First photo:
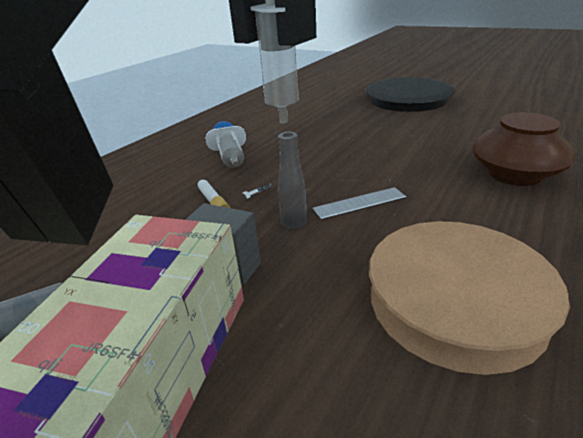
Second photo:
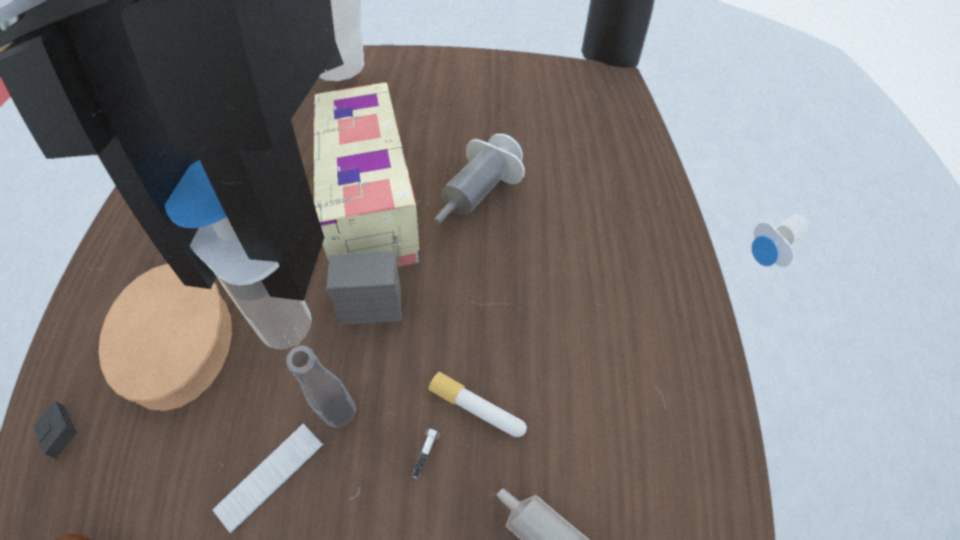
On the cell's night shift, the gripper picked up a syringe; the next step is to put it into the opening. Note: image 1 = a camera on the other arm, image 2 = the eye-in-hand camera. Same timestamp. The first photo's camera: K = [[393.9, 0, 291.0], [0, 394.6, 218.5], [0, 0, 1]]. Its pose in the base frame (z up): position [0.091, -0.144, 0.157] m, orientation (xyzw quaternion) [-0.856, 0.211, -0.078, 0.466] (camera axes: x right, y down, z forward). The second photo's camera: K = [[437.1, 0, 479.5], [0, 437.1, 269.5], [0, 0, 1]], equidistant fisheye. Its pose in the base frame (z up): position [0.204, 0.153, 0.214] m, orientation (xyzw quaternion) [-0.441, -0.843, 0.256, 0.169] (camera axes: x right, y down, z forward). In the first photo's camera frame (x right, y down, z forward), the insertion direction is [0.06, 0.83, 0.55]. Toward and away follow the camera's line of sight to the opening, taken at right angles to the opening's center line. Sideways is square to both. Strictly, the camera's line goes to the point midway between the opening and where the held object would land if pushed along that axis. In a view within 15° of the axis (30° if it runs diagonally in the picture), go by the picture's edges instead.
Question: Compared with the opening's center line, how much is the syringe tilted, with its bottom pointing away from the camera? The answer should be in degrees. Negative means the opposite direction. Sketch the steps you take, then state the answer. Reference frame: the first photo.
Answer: If it were straight, the syringe would be seen about 70° from end-on
It's seen about 70° from end-on
Its tail end leans 70 - 70 = 0°
Answer: 0
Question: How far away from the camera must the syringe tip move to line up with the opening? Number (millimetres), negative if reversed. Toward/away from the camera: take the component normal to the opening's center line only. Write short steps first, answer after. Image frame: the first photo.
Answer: The first photo: bottom at [283, 122], opening at [287, 134]
The second photo: bottom at [295, 340], opening at [300, 358]
Let g be the gap along the axis, d the offset away from the first photo's camera, and s the offset to the right in the first photo
s ≈ -1.9 mm
In the first photo it looks 7.6 mm out along the axis: 0.93 g + 0.37 d = 7.6
In the second photo it looks 6.6 mm out along the axis: 0.5 g - 0.85 d + 0.16 s = 6.6
Solving: g = 9.2 mm, d = -2.7 mm
Answer: +2.7
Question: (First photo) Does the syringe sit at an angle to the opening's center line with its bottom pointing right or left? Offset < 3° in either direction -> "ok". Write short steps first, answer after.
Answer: Bottom at [283, 122]
50 mm back along its center line: [275, 31]
If it were straight, that would be at [276, 31]
The difference has a component of 0.8 px left
At about 1.87 px/mm, that's 0.8 / 1.87 = 0.4 mm
Its tail end leans asin(0.4 / 50) = 0° that way
Answer: ok
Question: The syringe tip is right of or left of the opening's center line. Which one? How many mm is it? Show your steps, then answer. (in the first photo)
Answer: Bottom at [283, 122], opening at [287, 134]
Gap along the axis ≈ 9.2 mm
Pushed straight in, it lands at [284, 136]
Its miss has a component of 3.1 px left
Scale that way ≈ 1.61 px/mm
Offset = 3.1 / 1.61 = 1.9 mm
Answer: 1.9 mm left
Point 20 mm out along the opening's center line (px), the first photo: [285, 102]
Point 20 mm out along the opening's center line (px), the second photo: [283, 334]
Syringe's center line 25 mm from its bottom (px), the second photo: [273, 305]
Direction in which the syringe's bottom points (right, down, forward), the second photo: [-0.07, 0.58, 0.81]
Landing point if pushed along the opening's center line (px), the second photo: [302, 351]
